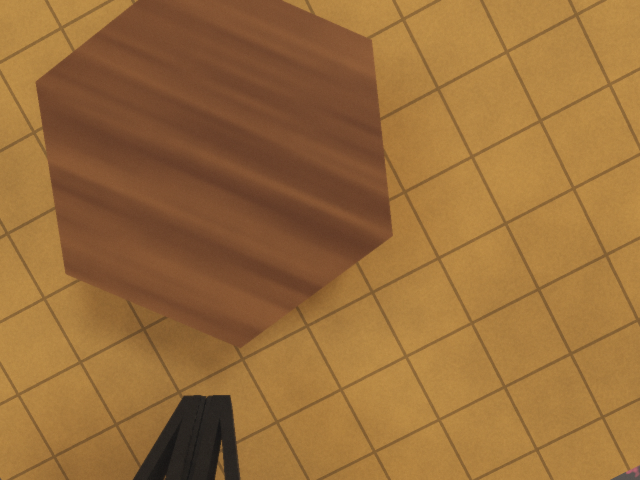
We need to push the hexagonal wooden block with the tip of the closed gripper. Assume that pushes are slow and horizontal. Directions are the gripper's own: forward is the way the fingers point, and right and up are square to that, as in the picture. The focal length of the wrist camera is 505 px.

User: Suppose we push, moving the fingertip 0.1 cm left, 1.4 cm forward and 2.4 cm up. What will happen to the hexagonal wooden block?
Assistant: It slides along with almost no turn.
